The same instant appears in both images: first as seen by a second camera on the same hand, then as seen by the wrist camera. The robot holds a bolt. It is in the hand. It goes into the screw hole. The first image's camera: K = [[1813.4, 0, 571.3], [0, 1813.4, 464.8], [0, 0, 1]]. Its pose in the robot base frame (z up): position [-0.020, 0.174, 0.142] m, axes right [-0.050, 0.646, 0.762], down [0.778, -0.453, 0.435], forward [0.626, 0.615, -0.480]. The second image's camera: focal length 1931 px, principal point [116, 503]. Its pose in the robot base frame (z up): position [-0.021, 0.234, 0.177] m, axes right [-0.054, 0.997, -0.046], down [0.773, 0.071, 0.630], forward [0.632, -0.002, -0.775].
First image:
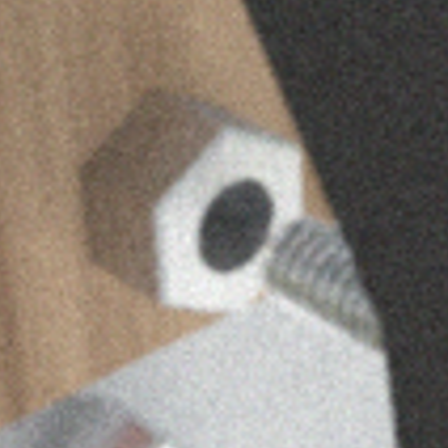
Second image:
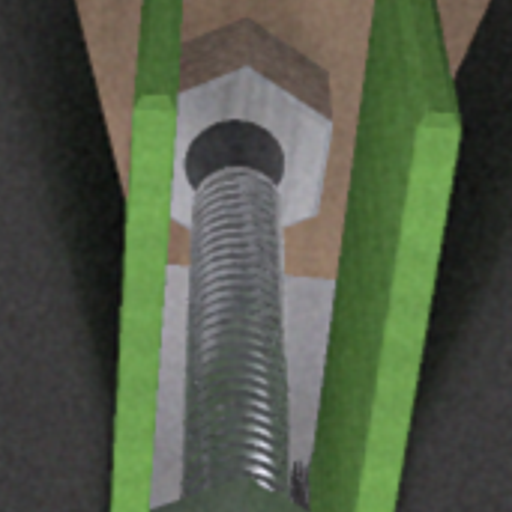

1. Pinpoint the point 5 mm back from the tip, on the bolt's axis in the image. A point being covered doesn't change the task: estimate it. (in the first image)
[346, 287]
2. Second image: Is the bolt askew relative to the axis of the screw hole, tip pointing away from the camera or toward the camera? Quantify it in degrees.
0.3° toward
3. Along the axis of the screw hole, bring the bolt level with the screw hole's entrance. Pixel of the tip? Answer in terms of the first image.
[237, 227]
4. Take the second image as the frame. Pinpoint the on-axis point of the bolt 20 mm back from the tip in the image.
[236, 383]
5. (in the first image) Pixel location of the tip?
[291, 256]
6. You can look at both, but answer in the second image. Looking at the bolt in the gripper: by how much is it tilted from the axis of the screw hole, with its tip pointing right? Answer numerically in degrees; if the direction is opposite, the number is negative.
0.3
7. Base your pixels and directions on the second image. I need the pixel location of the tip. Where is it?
[237, 204]
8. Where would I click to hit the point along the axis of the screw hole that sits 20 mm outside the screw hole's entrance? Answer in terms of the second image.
[234, 330]
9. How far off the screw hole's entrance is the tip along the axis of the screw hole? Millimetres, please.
5 mm
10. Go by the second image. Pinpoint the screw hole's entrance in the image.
[234, 164]
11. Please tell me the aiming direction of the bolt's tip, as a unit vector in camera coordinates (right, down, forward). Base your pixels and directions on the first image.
[-0.76, -0.44, 0.48]
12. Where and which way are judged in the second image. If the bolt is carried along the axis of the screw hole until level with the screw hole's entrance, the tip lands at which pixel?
[236, 165]
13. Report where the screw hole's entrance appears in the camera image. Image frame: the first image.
[235, 227]
